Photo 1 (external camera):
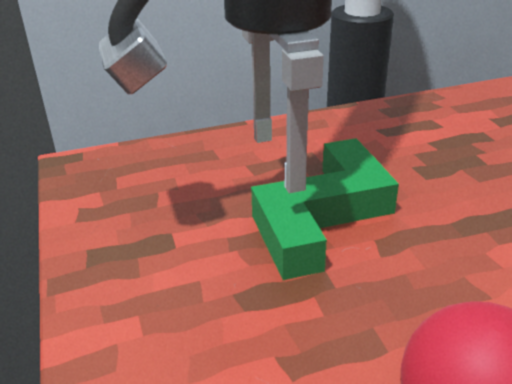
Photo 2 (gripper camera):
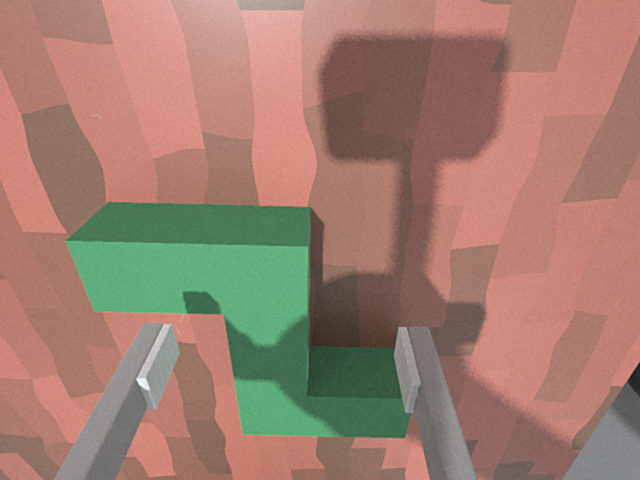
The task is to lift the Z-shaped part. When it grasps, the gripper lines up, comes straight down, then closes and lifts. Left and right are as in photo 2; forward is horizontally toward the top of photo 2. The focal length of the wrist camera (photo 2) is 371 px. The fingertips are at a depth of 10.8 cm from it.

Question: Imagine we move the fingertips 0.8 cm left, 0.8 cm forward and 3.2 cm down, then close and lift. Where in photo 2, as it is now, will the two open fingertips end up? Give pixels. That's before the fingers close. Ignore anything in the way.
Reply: [179, 253] and [359, 255]

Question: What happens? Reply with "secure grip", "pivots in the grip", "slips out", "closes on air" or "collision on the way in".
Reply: collision on the way in
